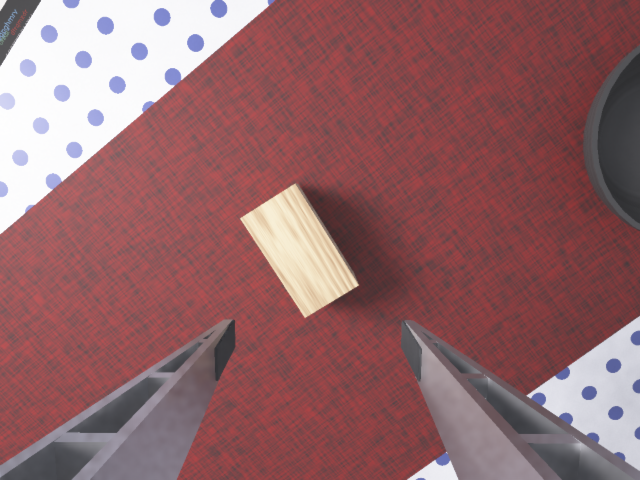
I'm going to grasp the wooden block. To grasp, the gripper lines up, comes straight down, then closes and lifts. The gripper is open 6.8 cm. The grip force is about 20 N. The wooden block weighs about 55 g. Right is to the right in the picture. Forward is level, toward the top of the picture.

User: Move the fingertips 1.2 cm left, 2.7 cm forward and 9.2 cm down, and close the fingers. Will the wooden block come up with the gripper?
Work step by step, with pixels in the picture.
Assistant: Open fingertips: [245, 238] and [353, 238]
Their height above the table: 1.7 cm
Way in: clear.
The fingers overlap it by 1.8 cm from their tips.
Width at the pads: 5.1 cm
Once gripped, the pads press on it about 15° from head-on.
Weight: about 55 g
Center of mass: [301, 247], 0.6 cm horizontally from the middle of where it's gripped
The pads can hold that.
Answer: Yes.

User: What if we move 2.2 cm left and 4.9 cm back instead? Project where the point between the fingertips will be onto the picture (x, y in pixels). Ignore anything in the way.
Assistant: [267, 445]

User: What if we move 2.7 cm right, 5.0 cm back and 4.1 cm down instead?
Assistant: [369, 395]

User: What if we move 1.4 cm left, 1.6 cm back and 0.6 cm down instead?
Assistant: [287, 365]
